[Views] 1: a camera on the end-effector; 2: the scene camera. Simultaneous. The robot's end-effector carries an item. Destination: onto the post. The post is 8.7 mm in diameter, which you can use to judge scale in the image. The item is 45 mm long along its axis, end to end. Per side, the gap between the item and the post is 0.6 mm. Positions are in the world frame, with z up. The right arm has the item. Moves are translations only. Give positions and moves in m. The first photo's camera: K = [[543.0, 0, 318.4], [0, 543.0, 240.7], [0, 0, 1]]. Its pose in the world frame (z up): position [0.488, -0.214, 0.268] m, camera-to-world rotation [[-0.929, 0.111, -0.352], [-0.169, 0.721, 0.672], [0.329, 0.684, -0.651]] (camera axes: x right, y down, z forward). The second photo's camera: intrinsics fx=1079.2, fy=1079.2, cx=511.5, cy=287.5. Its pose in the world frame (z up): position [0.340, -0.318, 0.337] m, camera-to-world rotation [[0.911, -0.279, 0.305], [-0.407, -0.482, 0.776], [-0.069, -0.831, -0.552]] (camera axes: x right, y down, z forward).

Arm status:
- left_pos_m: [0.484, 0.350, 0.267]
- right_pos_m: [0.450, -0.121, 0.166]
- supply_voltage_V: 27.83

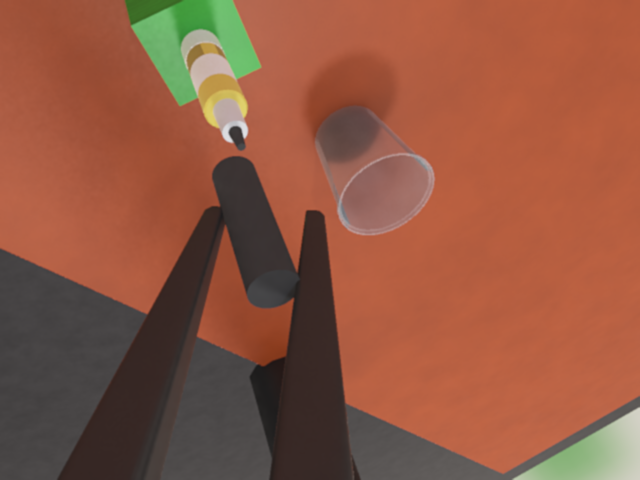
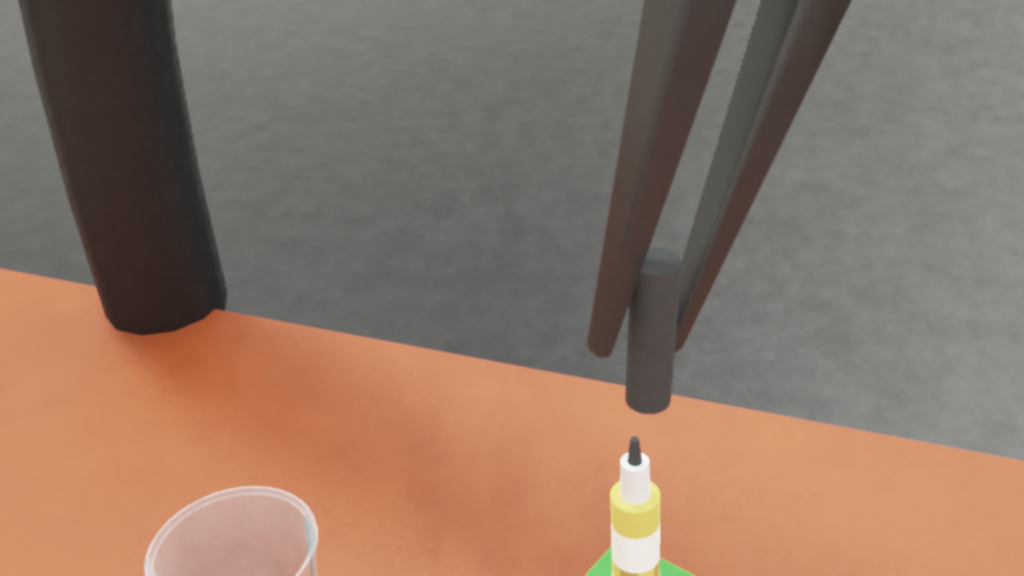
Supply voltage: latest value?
27.83 V

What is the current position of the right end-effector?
[0.450, -0.121, 0.166]

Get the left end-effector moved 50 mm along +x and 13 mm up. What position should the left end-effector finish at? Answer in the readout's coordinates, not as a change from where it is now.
[0.534, 0.350, 0.280]

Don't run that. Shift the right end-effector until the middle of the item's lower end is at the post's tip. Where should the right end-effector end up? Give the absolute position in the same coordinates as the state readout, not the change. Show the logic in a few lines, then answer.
Now at [0.450, -0.121, 0.166]
Move by [-0.005, -0.001, -0.011]
x: 0.450 - 0.005 = 0.445
y: -0.121 - 0.001 = -0.122
z: 0.166 - 0.011 = 0.155
=> [0.445, -0.122, 0.155]
